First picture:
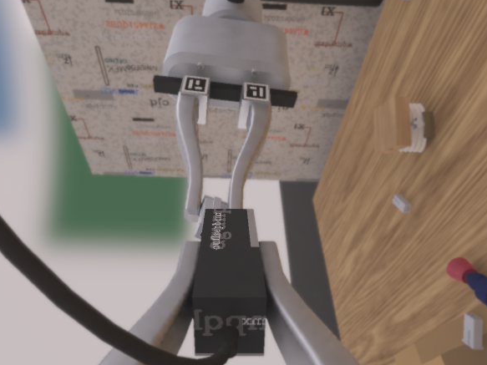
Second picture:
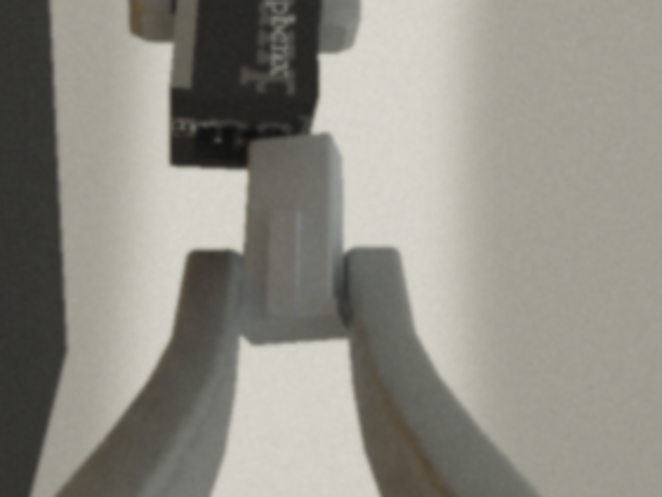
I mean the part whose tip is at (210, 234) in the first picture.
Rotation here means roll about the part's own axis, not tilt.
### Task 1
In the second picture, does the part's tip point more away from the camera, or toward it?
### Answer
Away
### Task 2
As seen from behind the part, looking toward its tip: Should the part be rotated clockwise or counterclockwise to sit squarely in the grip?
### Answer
Clockwise
